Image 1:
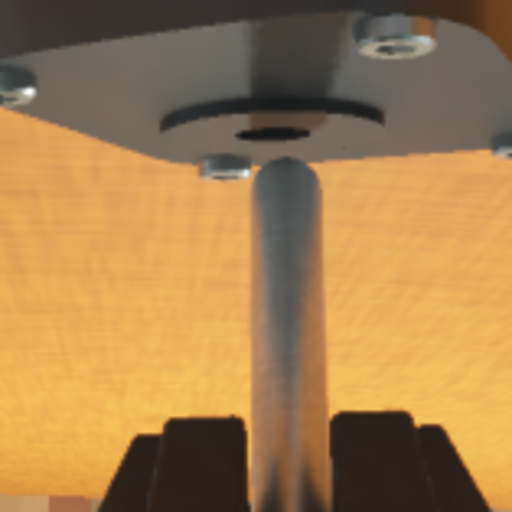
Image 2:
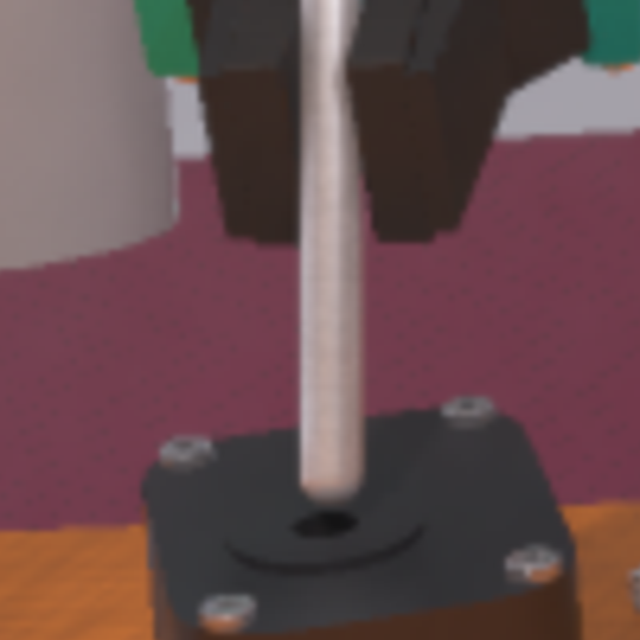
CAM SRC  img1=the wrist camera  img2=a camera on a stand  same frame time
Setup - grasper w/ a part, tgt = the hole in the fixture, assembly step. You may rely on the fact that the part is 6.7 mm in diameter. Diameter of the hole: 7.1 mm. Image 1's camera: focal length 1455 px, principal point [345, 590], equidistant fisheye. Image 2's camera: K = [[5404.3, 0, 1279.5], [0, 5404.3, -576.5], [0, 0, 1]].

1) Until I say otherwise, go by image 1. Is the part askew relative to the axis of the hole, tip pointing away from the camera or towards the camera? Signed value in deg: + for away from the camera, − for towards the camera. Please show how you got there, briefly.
If it were straight, the part would be seen about 80° from end-on
It's seen about 58° from end-on
Its rear end leans 80 - 58 = 22° towards the camera, so its tip points away from the camera
So: 22
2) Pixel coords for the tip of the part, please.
[285, 162]
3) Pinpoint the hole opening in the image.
[273, 134]
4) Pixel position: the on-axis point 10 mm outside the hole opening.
[276, 241]
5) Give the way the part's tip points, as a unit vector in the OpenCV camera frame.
[-0.03, -0.97, 0.25]
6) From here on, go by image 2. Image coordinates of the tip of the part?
[331, 505]
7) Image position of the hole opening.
[325, 525]
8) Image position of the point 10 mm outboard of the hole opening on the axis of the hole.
[318, 436]
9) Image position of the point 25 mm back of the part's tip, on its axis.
[331, 268]
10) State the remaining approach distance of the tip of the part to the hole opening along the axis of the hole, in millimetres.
2.5 mm
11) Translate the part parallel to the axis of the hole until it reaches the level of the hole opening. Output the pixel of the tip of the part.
[333, 528]
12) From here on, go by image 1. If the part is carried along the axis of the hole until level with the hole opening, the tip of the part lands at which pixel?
[284, 136]
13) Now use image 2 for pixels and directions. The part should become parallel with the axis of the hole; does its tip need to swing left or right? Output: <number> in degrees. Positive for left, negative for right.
-5
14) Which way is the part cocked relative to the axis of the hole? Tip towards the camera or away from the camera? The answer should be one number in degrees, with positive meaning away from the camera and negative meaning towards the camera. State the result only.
-21
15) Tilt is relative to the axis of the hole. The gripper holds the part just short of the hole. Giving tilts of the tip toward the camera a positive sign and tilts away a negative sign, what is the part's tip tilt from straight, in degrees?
+21°
